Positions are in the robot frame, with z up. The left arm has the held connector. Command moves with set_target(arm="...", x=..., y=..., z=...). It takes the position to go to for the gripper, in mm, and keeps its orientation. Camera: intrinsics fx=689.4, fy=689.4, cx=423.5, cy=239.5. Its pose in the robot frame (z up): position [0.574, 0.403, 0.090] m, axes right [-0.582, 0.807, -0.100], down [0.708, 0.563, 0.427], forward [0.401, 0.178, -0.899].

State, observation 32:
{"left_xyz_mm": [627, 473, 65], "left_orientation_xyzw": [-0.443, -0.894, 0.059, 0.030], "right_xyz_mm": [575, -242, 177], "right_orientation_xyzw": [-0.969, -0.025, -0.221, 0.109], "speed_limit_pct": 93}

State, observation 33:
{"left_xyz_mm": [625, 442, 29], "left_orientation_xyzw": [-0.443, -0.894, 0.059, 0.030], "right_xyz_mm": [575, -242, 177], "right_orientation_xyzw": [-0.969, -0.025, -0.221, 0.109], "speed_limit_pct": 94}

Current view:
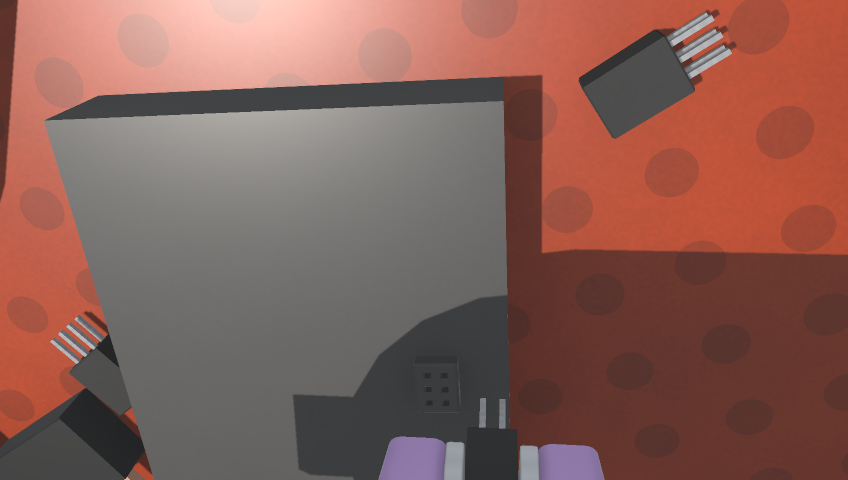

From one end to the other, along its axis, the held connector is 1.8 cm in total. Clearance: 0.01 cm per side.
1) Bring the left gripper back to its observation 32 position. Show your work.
Now at [625, 442, 29]
Move by [2, 31, 36]
x: 625 + 2 = 627
y: 442 + 31 = 473
z: 29 + 36 = 65
Final answer: set_target(arm="left", x=627, y=473, z=65)
